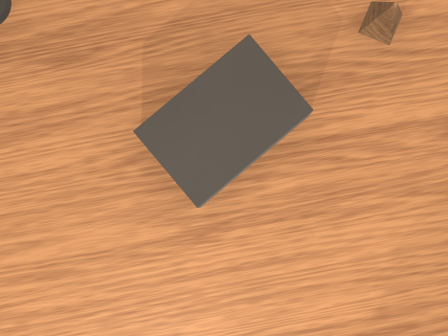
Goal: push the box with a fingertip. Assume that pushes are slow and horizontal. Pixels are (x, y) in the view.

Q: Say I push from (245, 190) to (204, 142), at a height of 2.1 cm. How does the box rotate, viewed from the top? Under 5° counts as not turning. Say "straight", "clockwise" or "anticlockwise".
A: clockwise
